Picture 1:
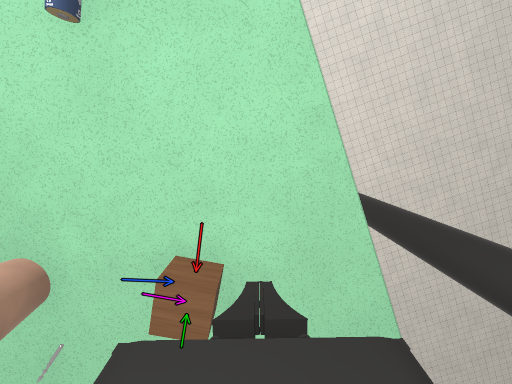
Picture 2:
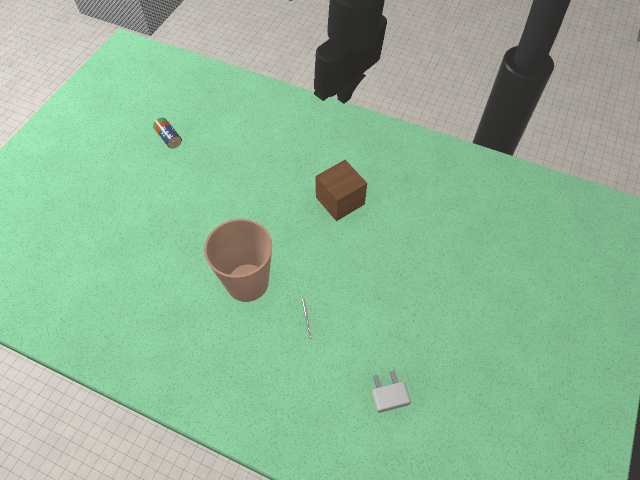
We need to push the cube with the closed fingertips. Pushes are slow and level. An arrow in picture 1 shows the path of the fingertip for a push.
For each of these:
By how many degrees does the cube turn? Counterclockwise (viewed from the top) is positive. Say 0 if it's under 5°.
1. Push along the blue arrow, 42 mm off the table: -23
